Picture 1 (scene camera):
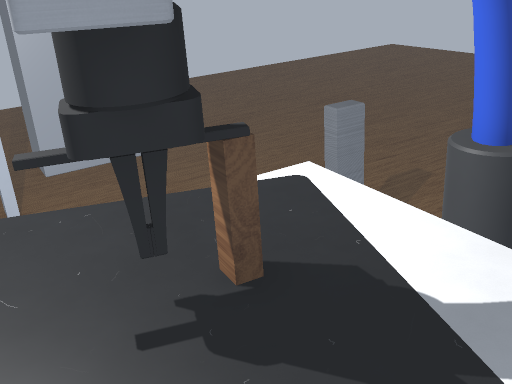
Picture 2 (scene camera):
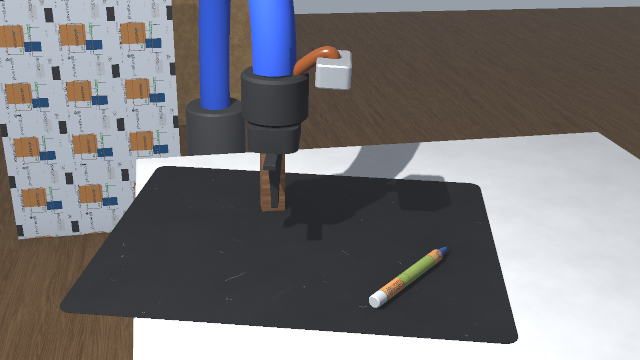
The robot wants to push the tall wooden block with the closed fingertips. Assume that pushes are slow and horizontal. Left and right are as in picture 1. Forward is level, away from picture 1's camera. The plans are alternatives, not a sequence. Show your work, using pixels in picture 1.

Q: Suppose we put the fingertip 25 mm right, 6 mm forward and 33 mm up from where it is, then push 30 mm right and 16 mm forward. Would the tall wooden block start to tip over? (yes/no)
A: Center of mass: (235, 206)
Path: (187, 200) to (237, 187)
The push is 64 mm up, and the edge of the base is 11 mm past the center of mass.
Tipping takes table friction over about 0.2, and most tables have more.
Answer: yes

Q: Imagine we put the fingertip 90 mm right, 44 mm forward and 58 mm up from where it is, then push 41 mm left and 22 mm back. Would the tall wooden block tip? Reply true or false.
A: Center of mass: (235, 206)
Path: (289, 136) to (224, 151)
The push is 89 mm up, and the edge of the base is 10 mm past the center of mass.
Tipping takes table friction over about 0.1, and most tables have more.
Answer: true

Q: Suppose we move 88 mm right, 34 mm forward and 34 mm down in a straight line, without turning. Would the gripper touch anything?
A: Path of the gripper's tip: (153, 254) to (292, 265)
Height above the table: 31 mm to -3 mm
After 1 mm, the body of the gripper hits the tall wooden block at (221, 140).
Answer: Yes
